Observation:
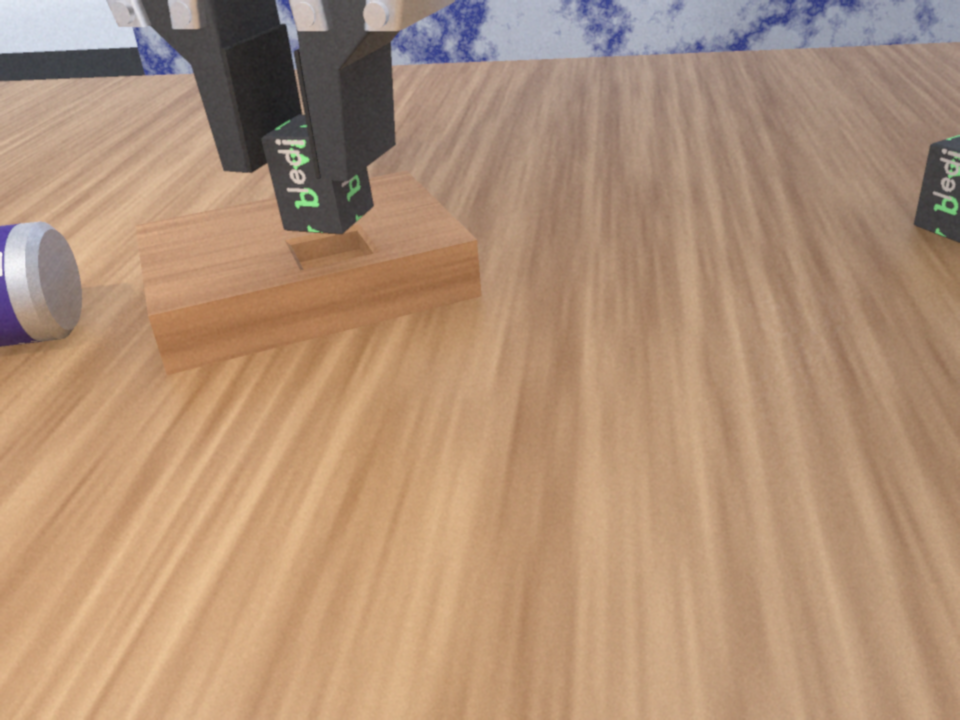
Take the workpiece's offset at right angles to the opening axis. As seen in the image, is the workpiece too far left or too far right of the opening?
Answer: Too far right

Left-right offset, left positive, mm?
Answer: -0.8 mm

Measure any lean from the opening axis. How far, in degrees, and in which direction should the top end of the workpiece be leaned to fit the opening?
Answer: 2° to the right

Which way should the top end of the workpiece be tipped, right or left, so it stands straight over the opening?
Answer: It should be tipped right.
